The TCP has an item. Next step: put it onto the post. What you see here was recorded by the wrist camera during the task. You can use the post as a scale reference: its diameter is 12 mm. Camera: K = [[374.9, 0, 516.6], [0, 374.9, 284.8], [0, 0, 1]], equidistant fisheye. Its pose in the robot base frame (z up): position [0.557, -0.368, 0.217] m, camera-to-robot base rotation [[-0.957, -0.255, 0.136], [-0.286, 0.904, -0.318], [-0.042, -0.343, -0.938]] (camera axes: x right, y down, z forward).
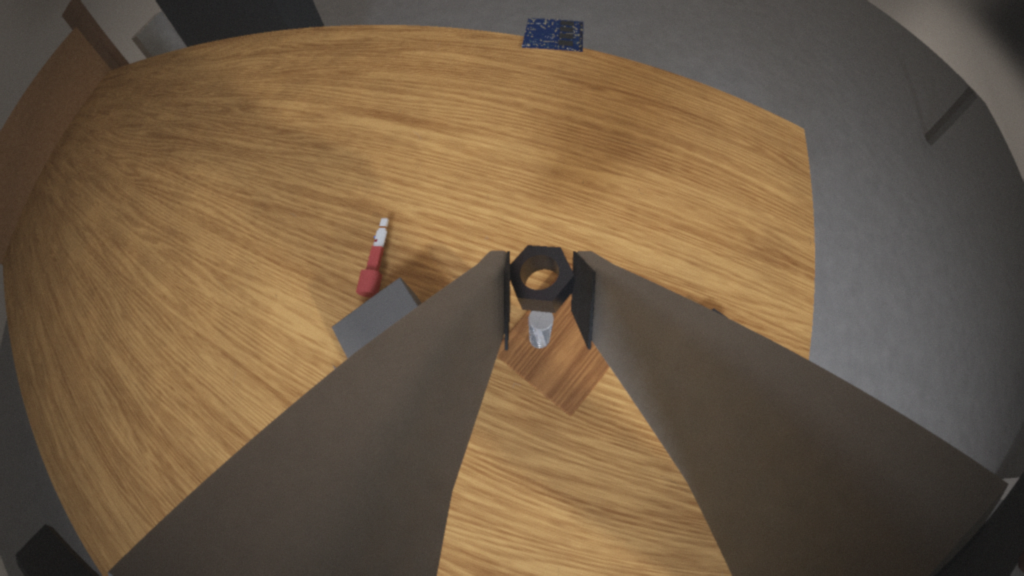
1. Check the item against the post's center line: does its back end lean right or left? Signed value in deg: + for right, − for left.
-8
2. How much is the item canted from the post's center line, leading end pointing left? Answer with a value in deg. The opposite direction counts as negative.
-8
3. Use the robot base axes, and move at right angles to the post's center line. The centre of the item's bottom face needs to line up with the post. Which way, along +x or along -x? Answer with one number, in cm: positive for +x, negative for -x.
+0.03
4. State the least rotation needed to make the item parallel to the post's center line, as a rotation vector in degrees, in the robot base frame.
[-3, -10, 0]
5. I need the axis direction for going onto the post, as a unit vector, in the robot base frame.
[0.00, 0.00, -1.00]
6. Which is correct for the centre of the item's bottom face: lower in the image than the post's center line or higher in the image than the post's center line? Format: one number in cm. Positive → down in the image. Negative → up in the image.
+0.16
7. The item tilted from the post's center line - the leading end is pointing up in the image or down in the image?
down
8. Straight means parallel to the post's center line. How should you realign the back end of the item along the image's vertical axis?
Tilt it down
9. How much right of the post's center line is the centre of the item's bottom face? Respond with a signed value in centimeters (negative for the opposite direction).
-0.01
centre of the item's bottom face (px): x=543, y=285
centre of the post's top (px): x=541, y=318
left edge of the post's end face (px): x=528, y=318
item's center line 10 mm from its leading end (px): x=539, y=272
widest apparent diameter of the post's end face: 25 px
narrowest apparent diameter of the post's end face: 24 px
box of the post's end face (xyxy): [528, 306, 553, 330]
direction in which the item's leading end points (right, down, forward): [0.19, 0.43, 0.88]
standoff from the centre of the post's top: 4.83 cm
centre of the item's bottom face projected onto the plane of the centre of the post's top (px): x=540, y=321
